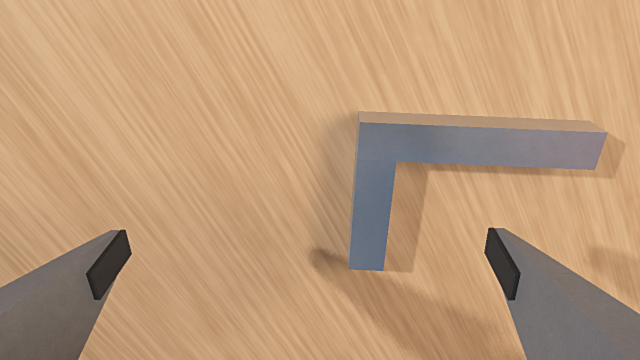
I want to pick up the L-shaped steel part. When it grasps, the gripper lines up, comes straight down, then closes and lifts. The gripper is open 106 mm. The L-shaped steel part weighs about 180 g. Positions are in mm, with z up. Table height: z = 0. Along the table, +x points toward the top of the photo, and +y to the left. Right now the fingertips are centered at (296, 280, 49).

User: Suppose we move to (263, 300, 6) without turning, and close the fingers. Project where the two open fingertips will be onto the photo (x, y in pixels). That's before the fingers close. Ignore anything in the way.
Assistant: (139, 248) and (392, 247)

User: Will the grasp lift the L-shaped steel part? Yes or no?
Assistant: No
